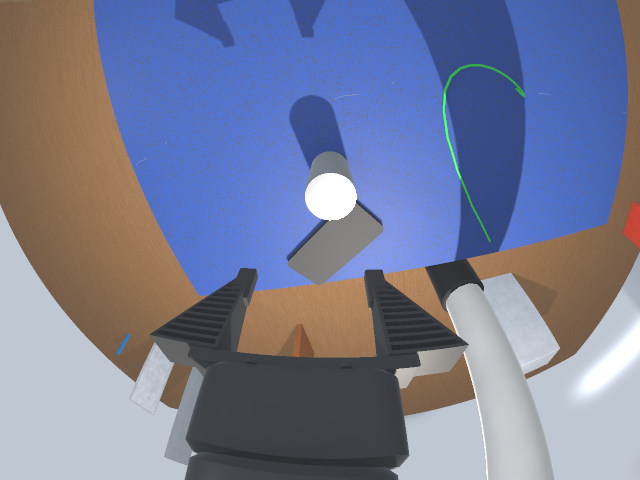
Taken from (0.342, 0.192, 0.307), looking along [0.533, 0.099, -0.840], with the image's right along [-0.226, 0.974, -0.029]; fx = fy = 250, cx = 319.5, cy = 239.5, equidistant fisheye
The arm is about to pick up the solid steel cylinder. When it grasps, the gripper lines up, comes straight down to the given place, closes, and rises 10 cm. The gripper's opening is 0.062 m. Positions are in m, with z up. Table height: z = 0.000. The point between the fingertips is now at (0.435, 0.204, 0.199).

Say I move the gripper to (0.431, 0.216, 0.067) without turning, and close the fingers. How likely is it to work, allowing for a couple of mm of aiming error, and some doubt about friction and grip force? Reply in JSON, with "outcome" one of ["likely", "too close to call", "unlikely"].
{"outcome": "likely"}
